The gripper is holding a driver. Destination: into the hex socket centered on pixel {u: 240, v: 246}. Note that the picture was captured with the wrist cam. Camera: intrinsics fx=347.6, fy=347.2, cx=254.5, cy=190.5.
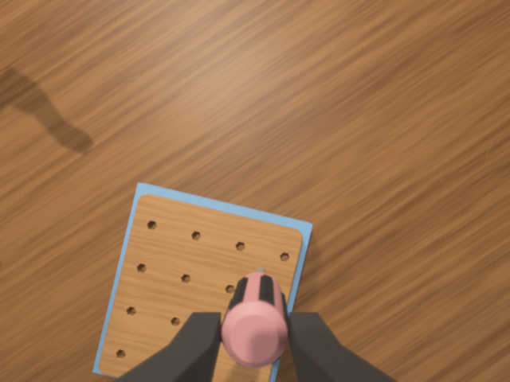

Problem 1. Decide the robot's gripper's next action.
Tilt the driver's back end 2.2 deg to the right, pivoting on its tip. Roll it 13.5 deg clockwise, as seen from its back end. Move the driver 12.6 mm to the left and 11.0 mm toward the top of the picture. Then push it straight in.
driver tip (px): (260, 271)
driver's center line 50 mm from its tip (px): (258, 296)
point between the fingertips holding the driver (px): (255, 326)
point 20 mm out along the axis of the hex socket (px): (238, 252)
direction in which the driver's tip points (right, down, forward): [0.04, 0.01, 1.00]
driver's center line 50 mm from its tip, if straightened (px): (262, 298)
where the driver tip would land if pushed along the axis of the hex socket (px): (260, 263)
